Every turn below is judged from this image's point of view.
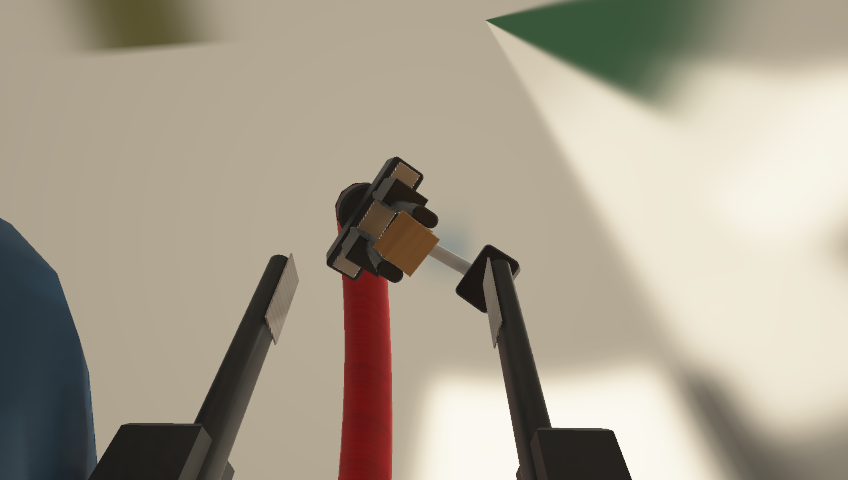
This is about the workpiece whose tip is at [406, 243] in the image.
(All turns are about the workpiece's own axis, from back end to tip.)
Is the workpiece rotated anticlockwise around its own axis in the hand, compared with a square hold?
no
